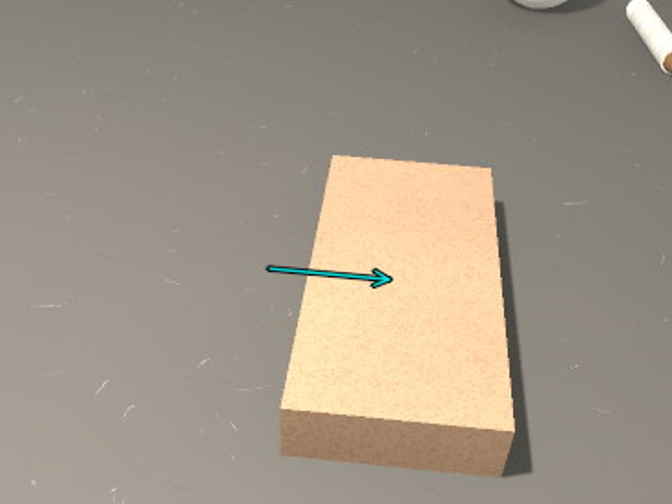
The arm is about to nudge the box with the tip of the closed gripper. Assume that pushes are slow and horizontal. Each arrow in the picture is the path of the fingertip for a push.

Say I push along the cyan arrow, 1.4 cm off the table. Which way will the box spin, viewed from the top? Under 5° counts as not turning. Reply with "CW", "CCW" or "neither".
neither
